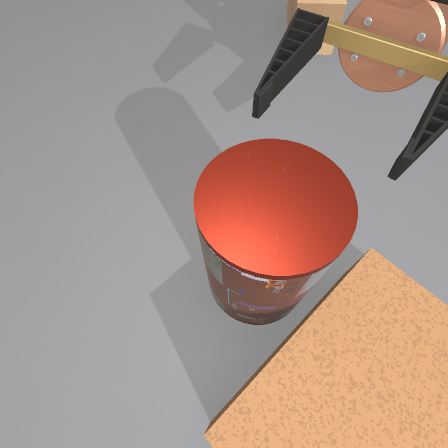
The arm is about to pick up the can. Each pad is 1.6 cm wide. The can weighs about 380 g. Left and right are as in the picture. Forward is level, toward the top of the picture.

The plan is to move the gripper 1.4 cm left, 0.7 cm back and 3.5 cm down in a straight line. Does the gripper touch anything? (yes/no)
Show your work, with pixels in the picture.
Path of the gripper's tip: (322, 135) to (285, 185)
Height above the table: 10.5 cm to 7.0 cm
Nothing is in the way.
Answer: no
